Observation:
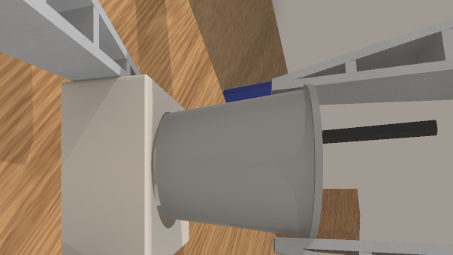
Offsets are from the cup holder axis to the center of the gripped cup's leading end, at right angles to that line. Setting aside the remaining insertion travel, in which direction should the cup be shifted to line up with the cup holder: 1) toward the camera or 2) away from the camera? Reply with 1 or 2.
2
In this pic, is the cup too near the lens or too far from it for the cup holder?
Too near
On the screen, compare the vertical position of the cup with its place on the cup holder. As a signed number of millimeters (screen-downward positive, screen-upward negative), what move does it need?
+1.7 mm
